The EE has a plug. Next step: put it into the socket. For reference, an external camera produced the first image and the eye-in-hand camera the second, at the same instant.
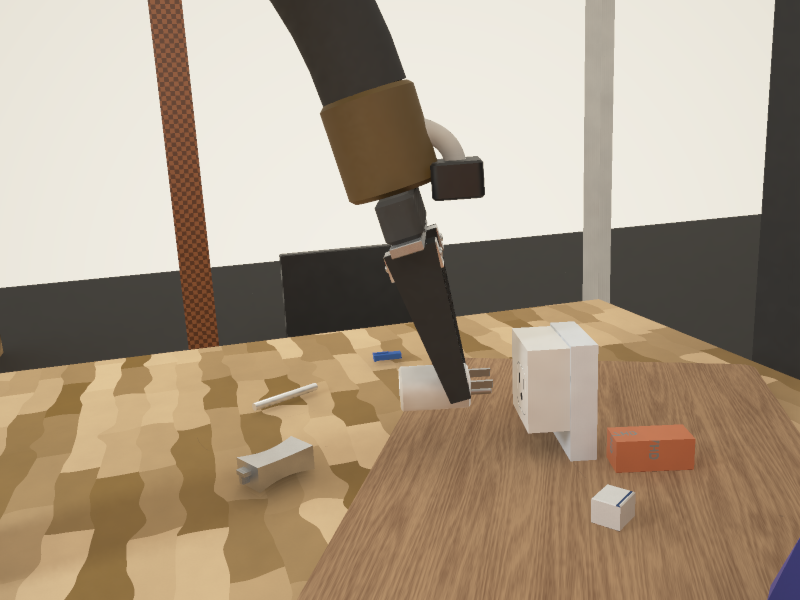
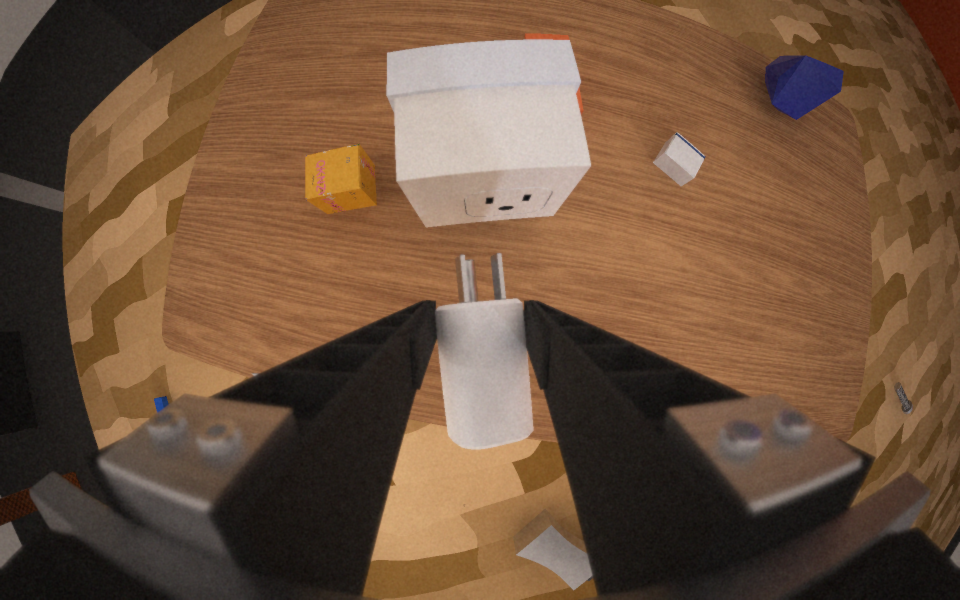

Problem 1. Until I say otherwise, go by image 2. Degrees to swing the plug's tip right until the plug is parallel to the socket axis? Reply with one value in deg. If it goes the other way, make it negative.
0.0
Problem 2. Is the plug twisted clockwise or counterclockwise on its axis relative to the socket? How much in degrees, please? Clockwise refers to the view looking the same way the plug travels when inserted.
Clockwise, 19.4°
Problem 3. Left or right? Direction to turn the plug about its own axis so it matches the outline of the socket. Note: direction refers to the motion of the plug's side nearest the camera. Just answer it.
Left
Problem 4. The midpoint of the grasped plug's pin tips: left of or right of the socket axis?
Left
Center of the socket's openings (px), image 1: [521, 388]
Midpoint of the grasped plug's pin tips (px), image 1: [491, 383]
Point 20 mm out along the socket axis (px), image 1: [491, 389]
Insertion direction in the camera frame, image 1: [1.00, -0.06, 0.03]
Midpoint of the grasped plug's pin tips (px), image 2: [473, 257]
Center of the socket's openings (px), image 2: [507, 203]
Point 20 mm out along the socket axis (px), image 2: [513, 259]
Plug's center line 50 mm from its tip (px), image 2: [487, 401]
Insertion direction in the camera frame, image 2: [-0.10, -0.99, 0.03]
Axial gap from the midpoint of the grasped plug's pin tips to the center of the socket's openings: 1.8 cm
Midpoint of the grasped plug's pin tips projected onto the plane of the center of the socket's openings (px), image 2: [468, 207]
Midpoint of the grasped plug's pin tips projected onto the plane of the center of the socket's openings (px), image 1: [517, 381]
